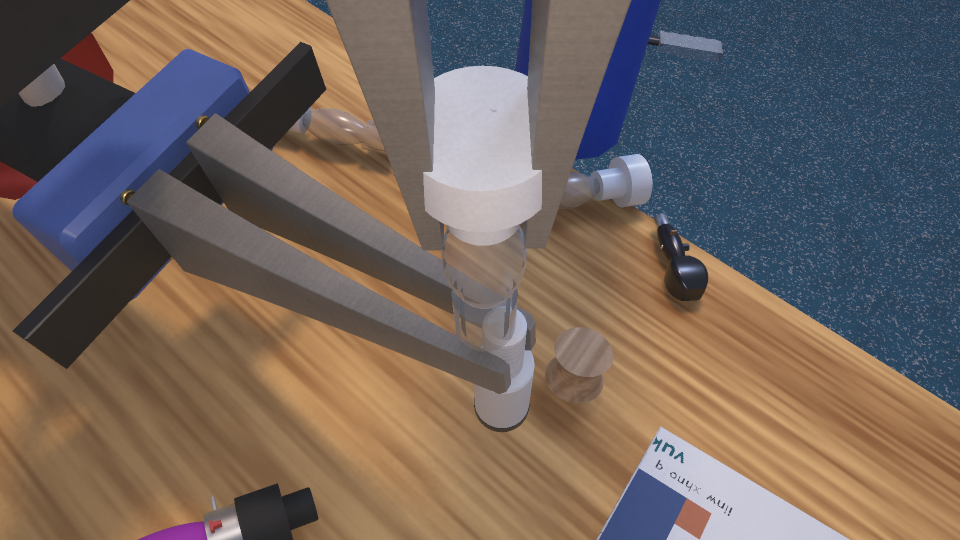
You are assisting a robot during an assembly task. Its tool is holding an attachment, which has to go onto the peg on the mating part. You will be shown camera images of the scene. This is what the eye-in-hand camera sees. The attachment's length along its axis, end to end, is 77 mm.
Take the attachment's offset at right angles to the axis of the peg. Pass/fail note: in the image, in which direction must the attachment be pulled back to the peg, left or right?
Right
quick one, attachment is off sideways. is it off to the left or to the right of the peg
to the left
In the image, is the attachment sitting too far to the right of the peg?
No
